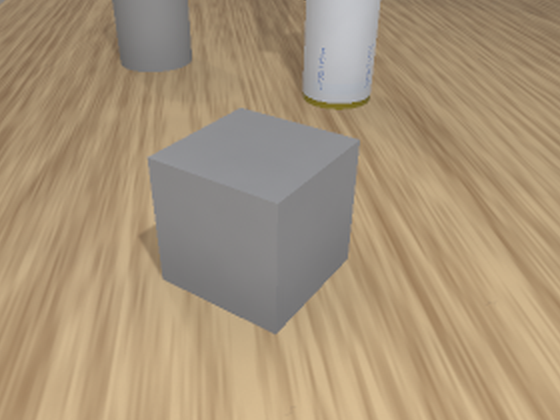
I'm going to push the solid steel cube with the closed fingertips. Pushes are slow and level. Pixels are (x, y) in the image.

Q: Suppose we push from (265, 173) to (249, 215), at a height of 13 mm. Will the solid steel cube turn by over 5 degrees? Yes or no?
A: Yes

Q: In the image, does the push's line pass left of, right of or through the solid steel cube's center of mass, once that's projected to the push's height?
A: Left of it

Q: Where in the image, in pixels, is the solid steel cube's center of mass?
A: (256, 212)
